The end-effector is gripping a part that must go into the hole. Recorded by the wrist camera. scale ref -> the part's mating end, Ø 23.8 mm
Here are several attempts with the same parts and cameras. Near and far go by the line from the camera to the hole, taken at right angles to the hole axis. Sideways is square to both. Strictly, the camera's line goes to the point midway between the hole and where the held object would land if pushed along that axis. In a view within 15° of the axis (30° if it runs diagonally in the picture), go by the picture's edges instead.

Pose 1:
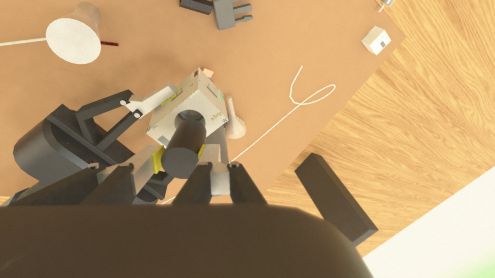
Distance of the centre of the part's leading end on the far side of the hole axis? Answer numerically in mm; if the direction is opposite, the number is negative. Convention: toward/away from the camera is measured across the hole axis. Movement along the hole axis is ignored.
-0.4
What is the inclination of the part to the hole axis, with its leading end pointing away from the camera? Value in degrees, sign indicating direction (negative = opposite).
-2.4
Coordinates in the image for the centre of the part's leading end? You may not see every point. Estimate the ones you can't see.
(192, 131)
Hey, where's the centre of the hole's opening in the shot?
(190, 123)
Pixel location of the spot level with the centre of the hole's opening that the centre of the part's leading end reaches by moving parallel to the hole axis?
(192, 123)

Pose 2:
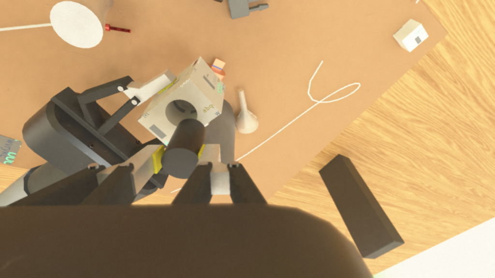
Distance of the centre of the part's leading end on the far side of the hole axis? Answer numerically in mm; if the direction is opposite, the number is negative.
4.2
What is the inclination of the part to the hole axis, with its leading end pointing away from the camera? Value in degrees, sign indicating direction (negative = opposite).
-0.9
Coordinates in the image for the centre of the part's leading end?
(191, 130)
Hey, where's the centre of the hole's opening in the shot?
(181, 114)
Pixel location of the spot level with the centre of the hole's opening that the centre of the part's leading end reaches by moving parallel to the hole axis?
(193, 123)

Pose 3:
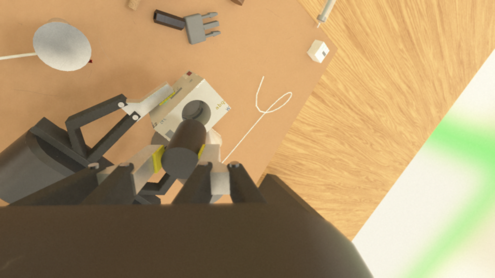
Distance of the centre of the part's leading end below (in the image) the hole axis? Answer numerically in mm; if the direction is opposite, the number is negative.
6.3
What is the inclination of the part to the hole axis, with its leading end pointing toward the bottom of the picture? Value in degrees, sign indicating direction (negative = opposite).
-9.8
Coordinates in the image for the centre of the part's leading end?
(192, 131)
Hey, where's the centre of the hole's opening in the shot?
(196, 114)
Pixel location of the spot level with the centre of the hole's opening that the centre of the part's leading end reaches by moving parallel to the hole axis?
(186, 123)

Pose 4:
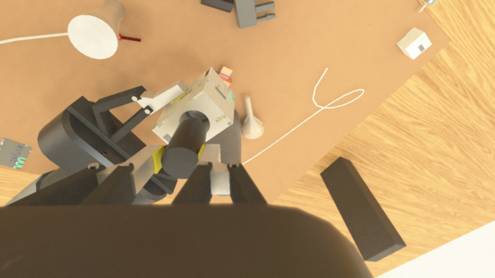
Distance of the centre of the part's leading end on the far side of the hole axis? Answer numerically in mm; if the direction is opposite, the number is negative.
0.0
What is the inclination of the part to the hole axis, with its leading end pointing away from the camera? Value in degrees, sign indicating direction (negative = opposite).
0.0
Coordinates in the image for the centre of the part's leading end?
(192, 131)
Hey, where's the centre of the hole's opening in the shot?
(194, 124)
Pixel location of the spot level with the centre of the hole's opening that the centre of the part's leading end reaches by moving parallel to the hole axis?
(194, 124)

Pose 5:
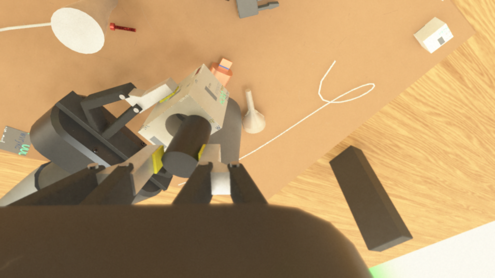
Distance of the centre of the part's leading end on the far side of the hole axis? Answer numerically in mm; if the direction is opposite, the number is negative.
-7.4
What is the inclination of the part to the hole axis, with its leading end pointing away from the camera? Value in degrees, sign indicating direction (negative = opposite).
-7.3
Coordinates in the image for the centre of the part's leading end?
(197, 126)
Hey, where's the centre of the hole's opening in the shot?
(181, 127)
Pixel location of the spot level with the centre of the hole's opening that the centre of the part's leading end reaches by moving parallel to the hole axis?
(197, 125)

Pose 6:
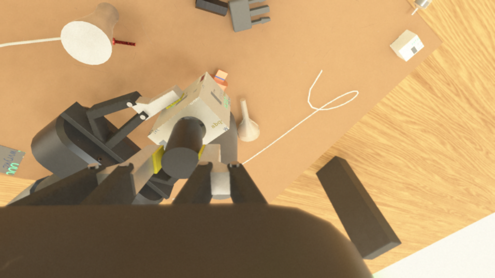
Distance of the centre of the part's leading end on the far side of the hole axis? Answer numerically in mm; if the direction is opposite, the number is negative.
-3.5
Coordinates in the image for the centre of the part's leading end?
(187, 131)
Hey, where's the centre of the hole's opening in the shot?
(190, 129)
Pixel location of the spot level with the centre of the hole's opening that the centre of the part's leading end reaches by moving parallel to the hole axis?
(189, 125)

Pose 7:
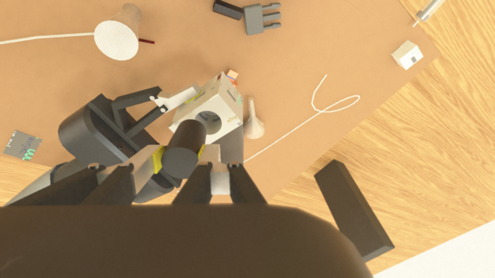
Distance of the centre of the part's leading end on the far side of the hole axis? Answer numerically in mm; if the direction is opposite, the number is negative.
-6.6
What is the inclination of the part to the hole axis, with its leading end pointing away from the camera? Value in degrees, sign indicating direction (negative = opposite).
0.0
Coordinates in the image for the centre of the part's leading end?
(192, 131)
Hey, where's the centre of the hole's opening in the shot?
(207, 123)
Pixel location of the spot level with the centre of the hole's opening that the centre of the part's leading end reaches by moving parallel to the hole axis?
(198, 113)

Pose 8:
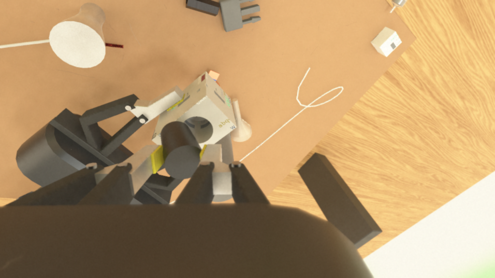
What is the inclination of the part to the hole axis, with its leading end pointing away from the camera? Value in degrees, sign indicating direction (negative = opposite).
4.5
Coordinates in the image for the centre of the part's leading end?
(175, 134)
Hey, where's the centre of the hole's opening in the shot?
(197, 130)
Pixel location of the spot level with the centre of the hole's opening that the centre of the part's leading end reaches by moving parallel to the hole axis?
(176, 131)
